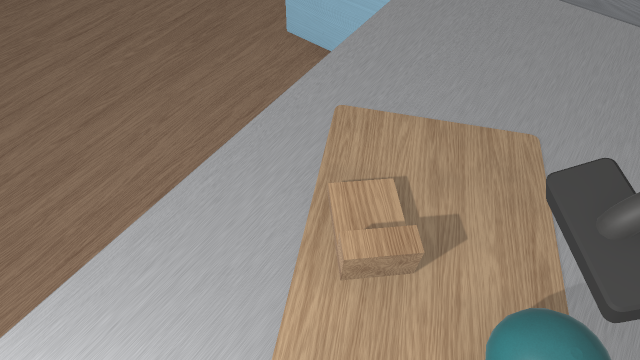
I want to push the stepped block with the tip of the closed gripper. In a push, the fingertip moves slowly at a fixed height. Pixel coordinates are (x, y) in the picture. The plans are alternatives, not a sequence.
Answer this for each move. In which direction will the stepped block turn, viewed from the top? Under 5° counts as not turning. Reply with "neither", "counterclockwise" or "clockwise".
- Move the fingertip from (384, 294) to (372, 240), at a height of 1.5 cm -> neither
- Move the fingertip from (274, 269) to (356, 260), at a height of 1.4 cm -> counterclockwise
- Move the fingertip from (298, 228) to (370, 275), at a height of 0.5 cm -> counterclockwise
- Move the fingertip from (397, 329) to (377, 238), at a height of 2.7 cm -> neither
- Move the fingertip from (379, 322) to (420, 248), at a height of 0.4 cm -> counterclockwise
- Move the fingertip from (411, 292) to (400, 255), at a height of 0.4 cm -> counterclockwise
